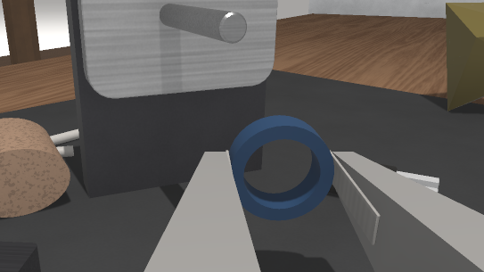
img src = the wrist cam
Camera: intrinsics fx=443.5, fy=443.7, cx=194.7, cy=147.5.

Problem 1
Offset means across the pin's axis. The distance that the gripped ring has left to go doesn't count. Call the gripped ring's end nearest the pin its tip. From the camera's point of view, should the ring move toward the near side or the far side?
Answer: Toward the near side.

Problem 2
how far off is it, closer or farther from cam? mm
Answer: farther, 25.5 mm

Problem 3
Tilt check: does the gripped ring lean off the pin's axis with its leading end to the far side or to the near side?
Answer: far side

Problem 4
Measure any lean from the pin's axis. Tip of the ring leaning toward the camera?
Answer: No

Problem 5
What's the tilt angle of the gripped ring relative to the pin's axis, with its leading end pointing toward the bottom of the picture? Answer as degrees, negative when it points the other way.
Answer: -10
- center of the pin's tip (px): (234, 28)
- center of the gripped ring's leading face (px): (276, 161)
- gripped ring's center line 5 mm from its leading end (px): (279, 168)
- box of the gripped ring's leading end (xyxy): [227, 115, 324, 204]
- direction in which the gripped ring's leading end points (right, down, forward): [0.00, -0.37, 0.93]
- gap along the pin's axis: 6.6 mm
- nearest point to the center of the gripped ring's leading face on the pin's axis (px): (246, 30)
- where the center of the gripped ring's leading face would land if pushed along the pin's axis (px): (263, 153)
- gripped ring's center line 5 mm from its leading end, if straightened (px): (285, 168)
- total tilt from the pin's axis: 21 deg
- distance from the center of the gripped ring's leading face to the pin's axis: 37.1 mm
